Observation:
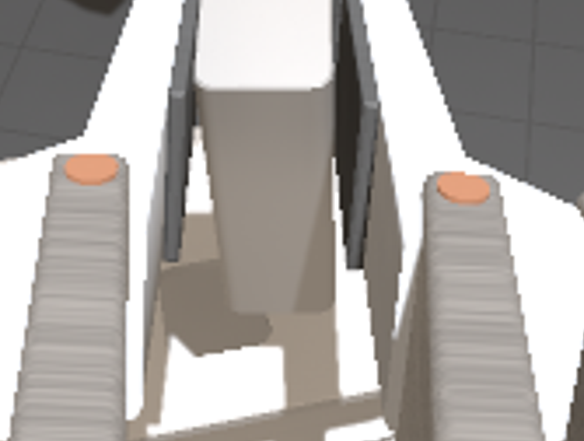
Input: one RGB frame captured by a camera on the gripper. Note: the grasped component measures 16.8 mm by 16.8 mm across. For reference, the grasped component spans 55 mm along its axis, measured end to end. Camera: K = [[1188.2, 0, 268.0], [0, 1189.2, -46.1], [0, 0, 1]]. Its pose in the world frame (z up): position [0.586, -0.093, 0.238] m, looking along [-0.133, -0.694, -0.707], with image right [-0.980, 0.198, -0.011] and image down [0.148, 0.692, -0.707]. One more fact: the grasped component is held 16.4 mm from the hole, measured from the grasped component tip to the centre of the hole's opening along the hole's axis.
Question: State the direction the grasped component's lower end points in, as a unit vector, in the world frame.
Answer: [-0.04, -0.01, -1.00]

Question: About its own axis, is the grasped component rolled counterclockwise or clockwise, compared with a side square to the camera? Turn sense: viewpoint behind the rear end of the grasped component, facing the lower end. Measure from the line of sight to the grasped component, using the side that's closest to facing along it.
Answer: Clockwise

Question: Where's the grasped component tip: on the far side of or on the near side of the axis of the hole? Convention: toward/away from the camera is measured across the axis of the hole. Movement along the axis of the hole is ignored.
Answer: Near side

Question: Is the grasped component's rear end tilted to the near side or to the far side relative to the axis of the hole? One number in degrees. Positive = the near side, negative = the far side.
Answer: 1

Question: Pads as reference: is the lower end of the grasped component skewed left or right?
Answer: Right

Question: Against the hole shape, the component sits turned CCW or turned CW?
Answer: CW

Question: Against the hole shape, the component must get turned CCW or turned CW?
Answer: CCW

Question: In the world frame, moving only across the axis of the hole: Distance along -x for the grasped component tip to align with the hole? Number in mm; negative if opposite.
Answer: -10.7

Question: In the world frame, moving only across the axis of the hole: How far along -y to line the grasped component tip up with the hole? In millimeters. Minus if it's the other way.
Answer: 4.1

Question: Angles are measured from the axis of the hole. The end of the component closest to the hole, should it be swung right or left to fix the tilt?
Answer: It should be swung left.

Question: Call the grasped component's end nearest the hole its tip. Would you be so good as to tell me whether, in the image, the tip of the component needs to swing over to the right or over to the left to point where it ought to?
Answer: It needs to swing 2° over to the left.

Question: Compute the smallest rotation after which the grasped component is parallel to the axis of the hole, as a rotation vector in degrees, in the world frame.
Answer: [0, -2, 0]

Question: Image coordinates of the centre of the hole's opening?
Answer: [213, 305]

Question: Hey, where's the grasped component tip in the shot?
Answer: [280, 263]

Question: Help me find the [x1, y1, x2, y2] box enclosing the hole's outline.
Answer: [155, 251, 273, 363]

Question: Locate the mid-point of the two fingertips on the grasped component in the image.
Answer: [268, 47]

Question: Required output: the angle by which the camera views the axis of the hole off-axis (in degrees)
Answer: 29 degrees

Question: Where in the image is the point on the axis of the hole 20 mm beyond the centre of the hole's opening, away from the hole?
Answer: [207, 240]

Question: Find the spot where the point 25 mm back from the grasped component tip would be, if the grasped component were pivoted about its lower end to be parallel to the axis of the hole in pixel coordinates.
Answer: [280, 171]

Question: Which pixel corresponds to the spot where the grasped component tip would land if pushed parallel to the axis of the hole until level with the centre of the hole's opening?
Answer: [281, 315]

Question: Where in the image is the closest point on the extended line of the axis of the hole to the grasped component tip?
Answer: [208, 253]

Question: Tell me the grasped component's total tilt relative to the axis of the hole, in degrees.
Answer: 2 degrees
